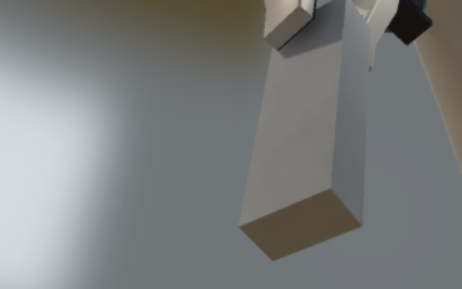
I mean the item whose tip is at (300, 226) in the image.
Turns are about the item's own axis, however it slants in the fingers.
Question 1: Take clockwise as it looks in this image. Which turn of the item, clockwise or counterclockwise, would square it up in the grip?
Counterclockwise

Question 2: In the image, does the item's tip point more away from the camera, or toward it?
Toward
